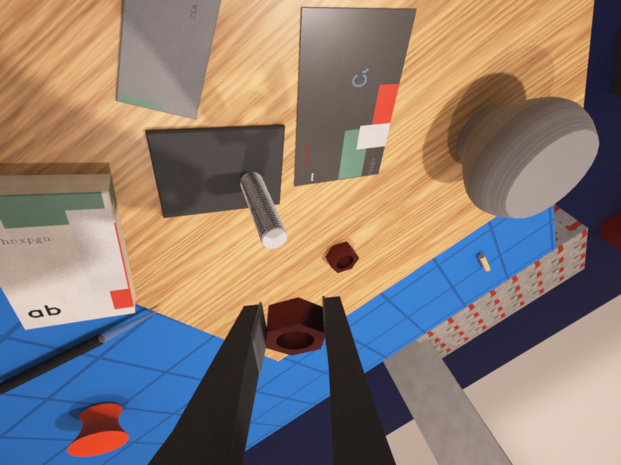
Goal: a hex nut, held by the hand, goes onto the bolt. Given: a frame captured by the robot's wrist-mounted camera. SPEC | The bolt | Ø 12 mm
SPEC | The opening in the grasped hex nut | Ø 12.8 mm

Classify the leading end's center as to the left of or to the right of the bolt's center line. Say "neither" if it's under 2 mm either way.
left
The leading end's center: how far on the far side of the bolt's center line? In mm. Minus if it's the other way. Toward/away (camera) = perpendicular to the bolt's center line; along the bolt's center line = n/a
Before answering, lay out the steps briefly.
Leading end at [294, 314], bolt at [274, 239]
Gap along the axis ≈ 37.1 mm
Pushed straight on, it lands at [268, 244]
Its miss has a component of 2.0 px to the far side
Scale that way ≈ 1.63 px/mm
Offset = 2.0 / 1.63 = 1.2 mm
Final answer: 1.2
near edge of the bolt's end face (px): [271, 230]
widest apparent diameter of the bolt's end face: 27 px
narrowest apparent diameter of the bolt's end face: 19 px
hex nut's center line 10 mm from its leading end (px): [295, 340]
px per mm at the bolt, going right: 2.3
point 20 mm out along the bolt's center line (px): [288, 273]
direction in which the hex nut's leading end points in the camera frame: [-0.05, -0.71, 0.70]
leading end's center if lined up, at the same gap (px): [303, 308]
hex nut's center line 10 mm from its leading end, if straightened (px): [303, 338]
